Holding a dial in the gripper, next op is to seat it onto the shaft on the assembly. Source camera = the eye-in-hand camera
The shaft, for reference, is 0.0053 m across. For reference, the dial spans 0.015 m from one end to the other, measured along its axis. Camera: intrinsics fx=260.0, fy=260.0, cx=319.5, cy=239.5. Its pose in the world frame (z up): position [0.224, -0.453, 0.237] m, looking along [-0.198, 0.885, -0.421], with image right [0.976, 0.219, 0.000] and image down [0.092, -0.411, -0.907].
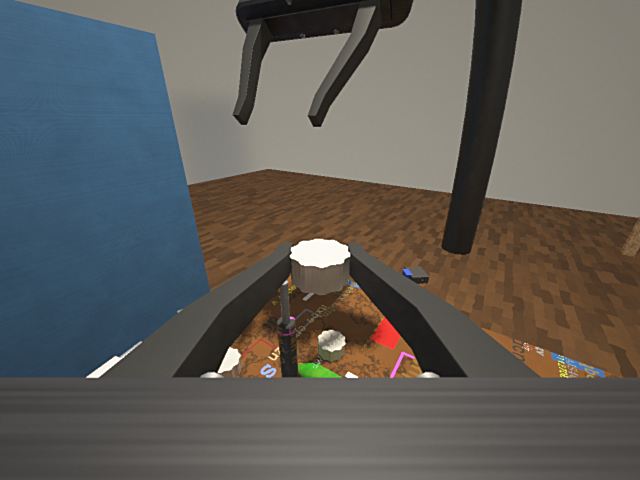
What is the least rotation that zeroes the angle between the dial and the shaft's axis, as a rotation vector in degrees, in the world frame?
[0, 0, 0]
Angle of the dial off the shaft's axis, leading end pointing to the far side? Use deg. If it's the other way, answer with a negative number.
0.0
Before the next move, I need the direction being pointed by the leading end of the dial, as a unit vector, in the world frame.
[0.00, 0.00, -1.00]
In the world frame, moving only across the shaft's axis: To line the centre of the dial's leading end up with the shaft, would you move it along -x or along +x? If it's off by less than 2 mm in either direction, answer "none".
-x
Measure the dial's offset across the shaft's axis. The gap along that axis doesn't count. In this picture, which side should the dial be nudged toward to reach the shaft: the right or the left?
It should be nudged toward the left.
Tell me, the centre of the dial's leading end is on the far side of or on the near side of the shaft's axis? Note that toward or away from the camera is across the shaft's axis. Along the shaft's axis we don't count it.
near side
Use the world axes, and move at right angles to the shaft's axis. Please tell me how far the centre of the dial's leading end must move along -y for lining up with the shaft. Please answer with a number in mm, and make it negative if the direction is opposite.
-9.3
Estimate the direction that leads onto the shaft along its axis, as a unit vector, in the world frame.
[0.00, 0.00, -1.00]
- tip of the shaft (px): x=283, y=282
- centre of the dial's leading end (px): x=320, y=277
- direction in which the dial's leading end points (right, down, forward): [0.00, 0.91, 0.42]
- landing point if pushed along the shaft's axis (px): x=320, y=297
